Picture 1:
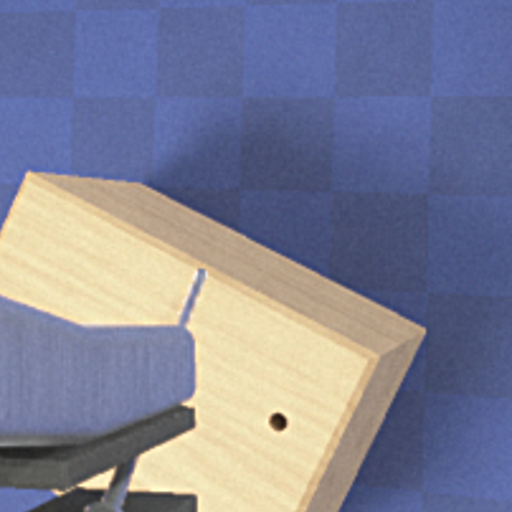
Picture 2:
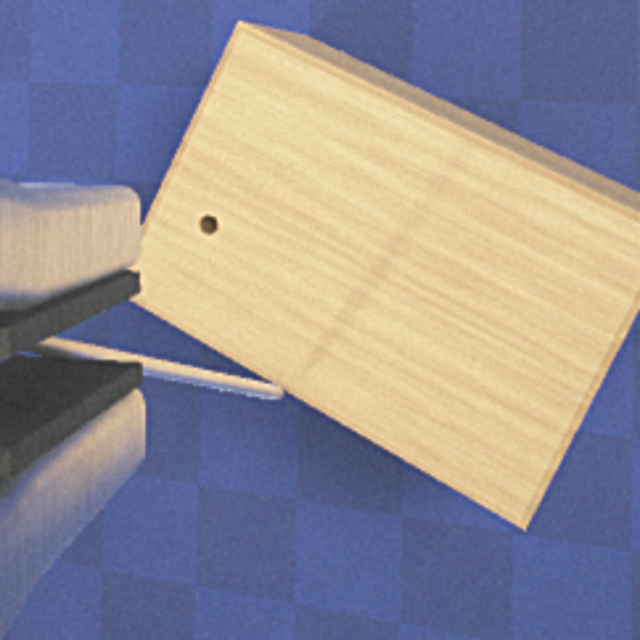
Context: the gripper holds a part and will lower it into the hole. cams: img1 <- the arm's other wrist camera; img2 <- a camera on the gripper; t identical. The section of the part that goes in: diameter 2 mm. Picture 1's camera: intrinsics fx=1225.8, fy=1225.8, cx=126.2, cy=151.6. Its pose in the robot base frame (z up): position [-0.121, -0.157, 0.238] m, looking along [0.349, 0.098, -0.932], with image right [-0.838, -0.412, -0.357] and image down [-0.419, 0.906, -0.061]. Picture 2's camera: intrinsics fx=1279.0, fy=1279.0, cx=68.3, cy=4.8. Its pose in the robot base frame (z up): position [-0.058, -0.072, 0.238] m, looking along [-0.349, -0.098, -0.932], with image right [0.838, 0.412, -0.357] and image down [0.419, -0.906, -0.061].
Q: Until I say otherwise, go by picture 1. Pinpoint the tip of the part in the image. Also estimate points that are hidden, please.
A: (203, 269)
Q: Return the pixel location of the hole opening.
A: (278, 422)
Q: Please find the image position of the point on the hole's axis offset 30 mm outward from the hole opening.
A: (221, 455)
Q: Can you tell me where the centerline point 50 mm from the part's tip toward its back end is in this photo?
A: (153, 398)
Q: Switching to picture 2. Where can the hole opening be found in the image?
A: (208, 224)
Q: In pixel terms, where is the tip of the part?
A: (283, 394)
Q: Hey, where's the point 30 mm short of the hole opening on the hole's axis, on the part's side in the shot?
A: (147, 248)
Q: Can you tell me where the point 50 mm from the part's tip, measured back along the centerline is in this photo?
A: (115, 359)
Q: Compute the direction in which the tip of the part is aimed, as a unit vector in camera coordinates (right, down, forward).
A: [0.50, 0.32, 0.80]
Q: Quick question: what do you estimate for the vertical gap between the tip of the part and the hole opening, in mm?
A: 1.9 mm
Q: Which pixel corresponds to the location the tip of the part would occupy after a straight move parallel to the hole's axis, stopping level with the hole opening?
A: (286, 391)
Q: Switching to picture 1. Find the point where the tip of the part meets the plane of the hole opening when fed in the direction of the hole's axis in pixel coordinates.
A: (207, 268)
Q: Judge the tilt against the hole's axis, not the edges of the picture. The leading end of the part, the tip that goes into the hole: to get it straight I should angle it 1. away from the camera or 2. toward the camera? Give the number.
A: 2
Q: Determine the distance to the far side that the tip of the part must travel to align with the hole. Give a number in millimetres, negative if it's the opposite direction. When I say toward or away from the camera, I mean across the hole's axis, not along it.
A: -3.2
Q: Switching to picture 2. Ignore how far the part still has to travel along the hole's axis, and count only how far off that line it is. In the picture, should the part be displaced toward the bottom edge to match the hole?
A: No
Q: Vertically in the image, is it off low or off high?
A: Low
